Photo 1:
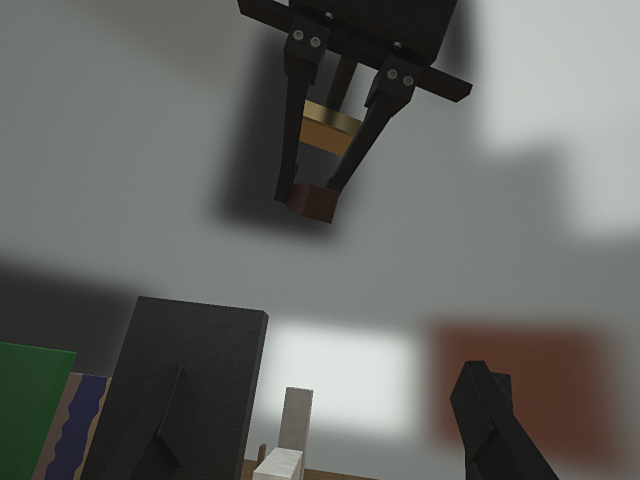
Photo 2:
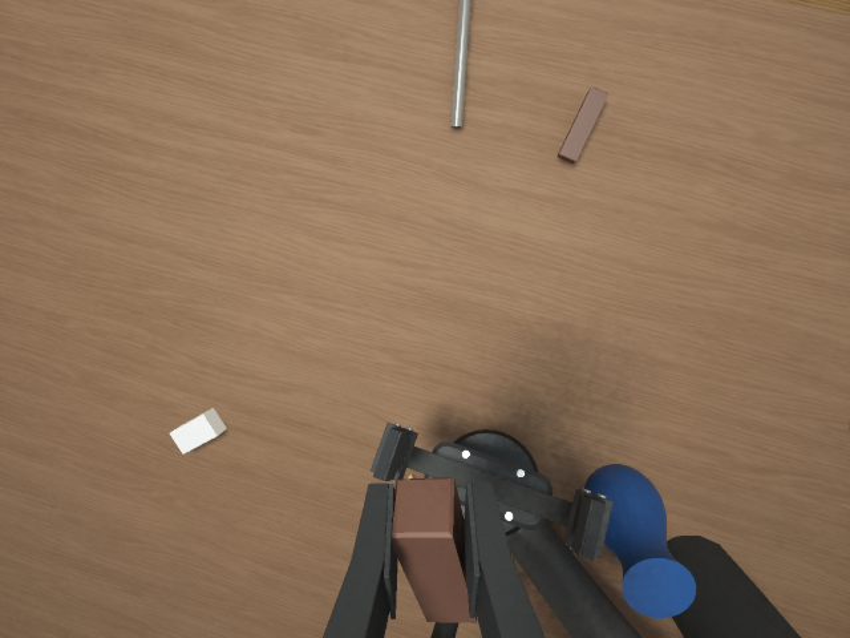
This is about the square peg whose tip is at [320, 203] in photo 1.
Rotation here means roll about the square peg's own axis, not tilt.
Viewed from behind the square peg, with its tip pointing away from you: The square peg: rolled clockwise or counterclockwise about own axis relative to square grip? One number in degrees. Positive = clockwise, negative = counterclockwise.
+5
